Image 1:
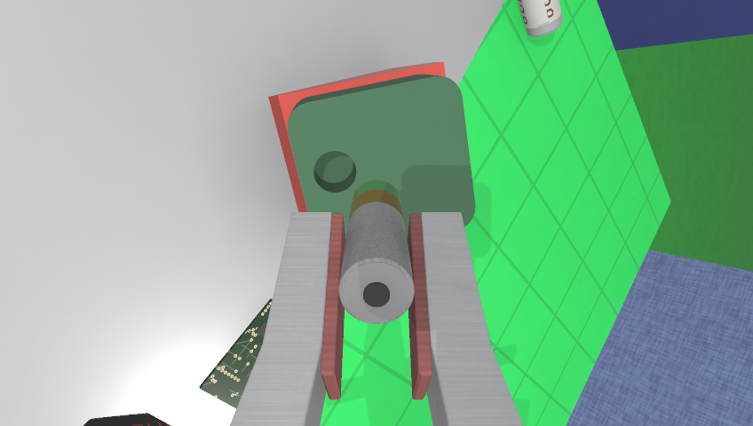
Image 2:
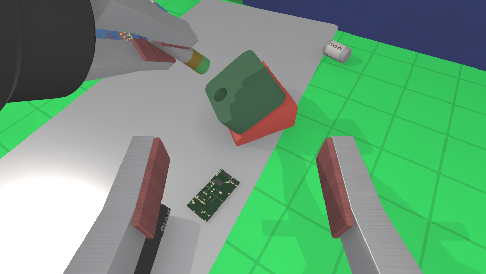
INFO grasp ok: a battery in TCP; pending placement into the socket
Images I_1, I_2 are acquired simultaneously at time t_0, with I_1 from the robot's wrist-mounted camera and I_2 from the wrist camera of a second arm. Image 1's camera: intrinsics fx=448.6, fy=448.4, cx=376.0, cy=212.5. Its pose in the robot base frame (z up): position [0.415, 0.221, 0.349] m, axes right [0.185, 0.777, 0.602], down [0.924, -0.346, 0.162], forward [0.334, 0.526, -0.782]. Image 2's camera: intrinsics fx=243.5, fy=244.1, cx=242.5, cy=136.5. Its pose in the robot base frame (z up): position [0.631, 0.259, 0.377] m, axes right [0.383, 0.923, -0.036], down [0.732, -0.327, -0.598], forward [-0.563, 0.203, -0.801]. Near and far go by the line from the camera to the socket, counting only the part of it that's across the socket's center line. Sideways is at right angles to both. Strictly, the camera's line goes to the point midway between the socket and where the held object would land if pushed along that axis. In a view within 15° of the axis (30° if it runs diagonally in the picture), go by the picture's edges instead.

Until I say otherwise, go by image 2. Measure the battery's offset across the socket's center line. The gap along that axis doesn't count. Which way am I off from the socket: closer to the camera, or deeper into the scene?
Closer to the camera.

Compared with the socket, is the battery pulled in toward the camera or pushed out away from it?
Pulled in

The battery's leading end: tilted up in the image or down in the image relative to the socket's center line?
Up

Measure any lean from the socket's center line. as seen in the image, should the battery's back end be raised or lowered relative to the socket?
it should be raised.
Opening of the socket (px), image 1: [335, 172]
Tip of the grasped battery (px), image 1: [376, 202]
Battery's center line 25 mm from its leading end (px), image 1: [376, 238]
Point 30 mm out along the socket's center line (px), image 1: [339, 194]
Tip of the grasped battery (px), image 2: [204, 66]
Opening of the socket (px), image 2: [220, 94]
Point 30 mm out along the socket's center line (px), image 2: [201, 78]
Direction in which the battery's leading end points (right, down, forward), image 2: [0.59, 0.26, 0.77]
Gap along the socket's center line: 39.4 mm
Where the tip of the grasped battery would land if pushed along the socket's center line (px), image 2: [228, 89]
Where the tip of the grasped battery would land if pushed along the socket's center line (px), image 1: [362, 172]
